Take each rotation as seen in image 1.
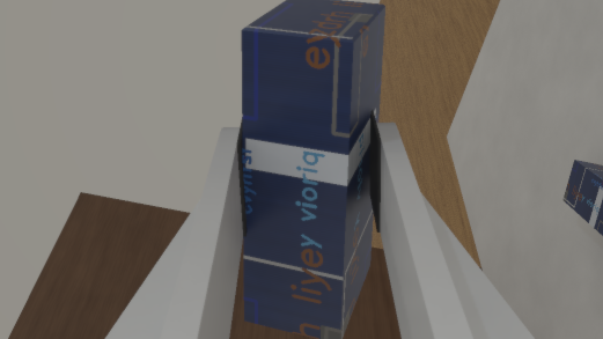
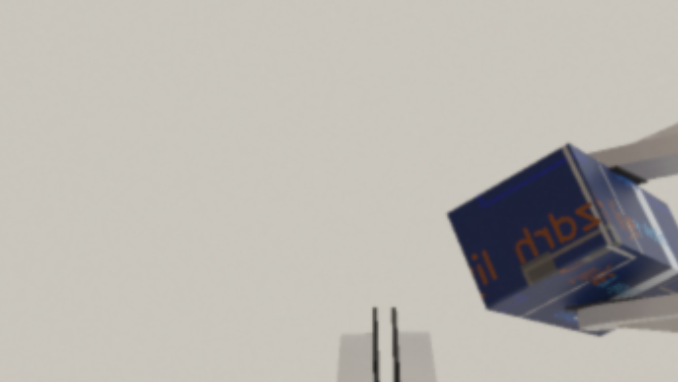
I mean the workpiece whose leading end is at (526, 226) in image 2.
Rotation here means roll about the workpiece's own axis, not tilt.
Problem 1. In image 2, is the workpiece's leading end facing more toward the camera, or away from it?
Toward
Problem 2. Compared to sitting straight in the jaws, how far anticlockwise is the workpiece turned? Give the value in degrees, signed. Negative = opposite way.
-18
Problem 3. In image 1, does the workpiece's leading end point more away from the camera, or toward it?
Away
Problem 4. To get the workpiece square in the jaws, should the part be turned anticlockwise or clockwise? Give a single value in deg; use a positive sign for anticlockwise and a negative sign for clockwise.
18
